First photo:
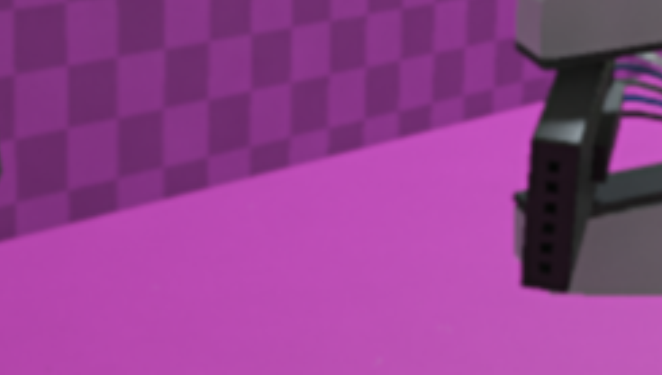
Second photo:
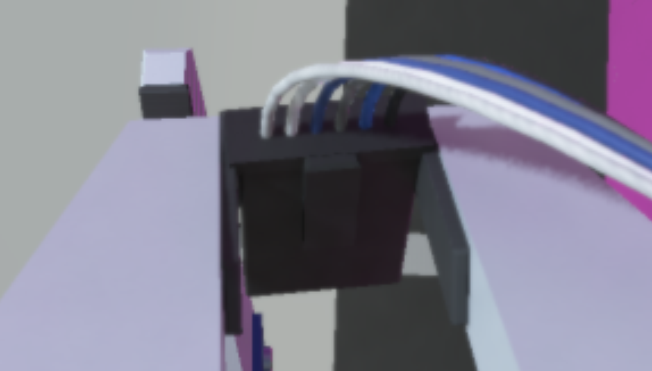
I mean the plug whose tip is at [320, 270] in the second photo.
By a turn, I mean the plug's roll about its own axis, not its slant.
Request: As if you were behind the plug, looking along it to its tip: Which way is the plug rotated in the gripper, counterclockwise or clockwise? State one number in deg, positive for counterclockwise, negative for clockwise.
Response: 3

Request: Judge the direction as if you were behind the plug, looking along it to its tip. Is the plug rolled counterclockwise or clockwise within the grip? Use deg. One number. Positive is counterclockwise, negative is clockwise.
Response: 3

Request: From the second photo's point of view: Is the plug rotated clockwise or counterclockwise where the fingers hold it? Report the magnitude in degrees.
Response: counterclockwise, 3°
